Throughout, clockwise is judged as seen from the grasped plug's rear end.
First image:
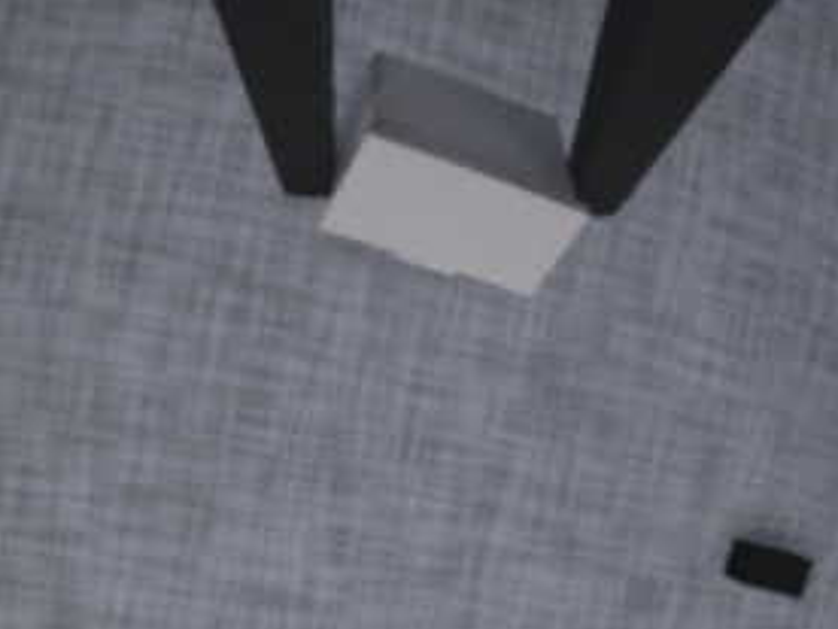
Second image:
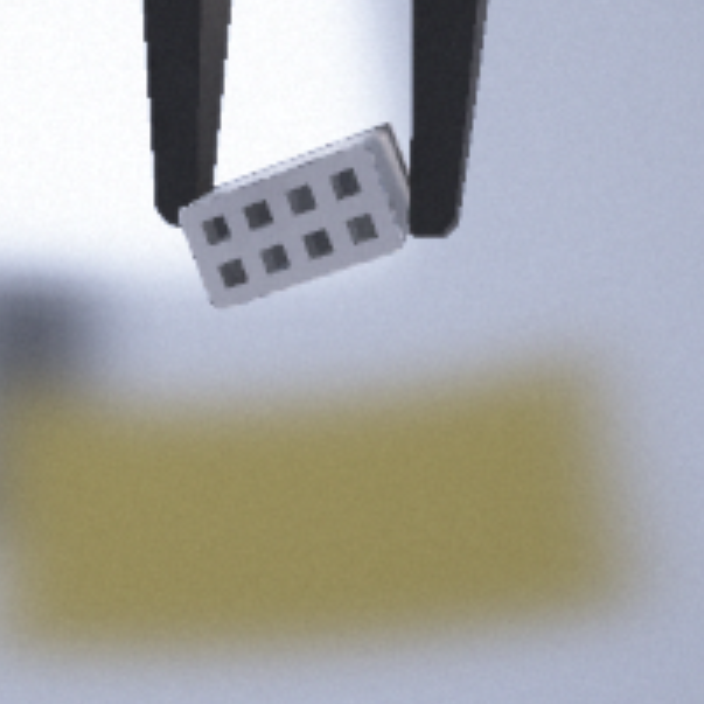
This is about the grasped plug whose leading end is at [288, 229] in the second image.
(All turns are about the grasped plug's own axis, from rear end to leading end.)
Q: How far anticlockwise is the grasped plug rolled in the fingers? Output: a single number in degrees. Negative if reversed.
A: -20.8
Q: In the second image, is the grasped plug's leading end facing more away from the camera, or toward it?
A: Toward
